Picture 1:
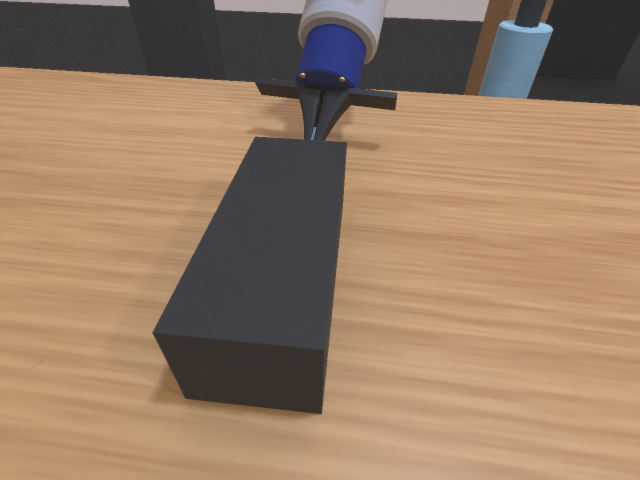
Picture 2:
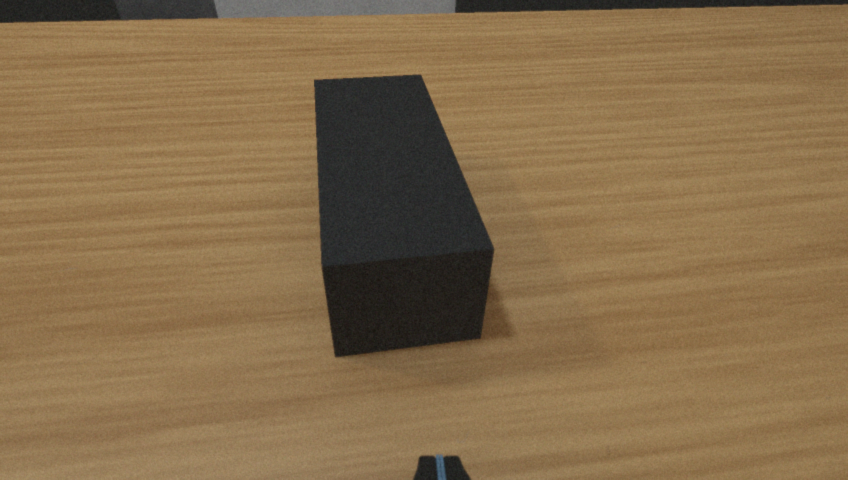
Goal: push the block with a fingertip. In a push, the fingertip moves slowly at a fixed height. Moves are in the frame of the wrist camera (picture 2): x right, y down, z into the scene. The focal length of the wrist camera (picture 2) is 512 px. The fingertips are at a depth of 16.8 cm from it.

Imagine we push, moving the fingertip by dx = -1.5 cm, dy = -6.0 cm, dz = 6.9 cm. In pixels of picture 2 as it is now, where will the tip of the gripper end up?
(401, 272)

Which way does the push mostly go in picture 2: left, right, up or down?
up

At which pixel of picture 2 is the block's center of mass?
(385, 190)

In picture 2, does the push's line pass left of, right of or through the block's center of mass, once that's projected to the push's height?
Through it

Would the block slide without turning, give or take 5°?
Yes
